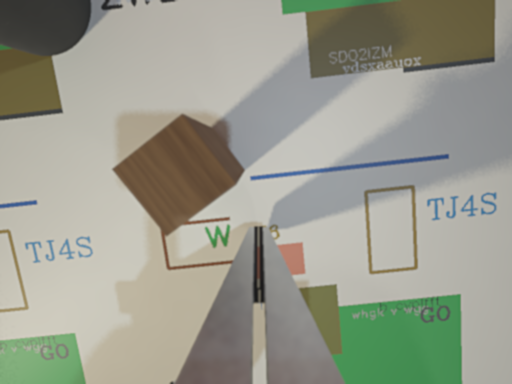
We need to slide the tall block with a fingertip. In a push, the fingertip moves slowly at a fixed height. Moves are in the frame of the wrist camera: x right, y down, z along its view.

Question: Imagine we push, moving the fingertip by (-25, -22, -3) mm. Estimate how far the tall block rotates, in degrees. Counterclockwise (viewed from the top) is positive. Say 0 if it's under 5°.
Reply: -21
